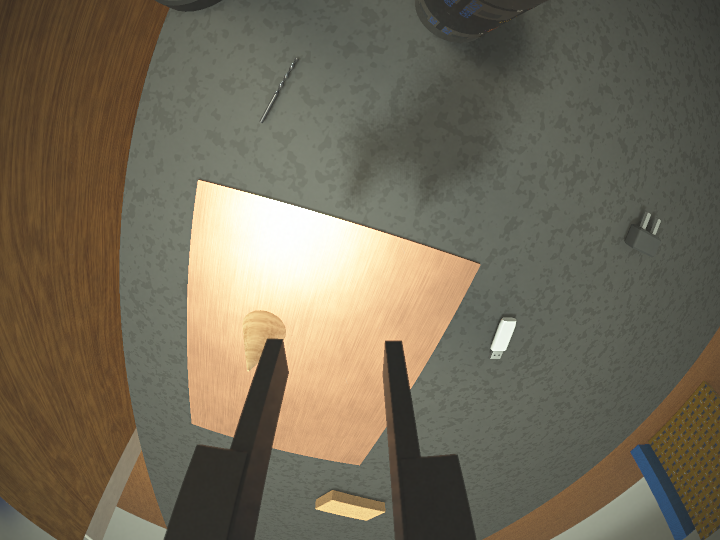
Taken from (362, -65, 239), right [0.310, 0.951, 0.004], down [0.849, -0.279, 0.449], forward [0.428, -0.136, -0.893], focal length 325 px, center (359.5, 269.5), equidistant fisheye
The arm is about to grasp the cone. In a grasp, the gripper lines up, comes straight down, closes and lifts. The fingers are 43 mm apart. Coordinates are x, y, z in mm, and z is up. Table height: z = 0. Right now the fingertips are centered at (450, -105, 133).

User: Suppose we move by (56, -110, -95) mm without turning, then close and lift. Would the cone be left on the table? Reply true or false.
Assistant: false

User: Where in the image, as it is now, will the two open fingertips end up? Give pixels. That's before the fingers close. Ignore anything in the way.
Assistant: (223, 352) and (269, 355)

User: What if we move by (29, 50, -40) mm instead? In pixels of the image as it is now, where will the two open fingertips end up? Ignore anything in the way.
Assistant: (401, 323) and (473, 322)

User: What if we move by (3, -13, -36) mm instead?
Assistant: (280, 321) and (358, 322)

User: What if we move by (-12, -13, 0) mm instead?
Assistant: (249, 341) and (346, 344)

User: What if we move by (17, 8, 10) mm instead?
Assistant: (315, 394) and (412, 394)
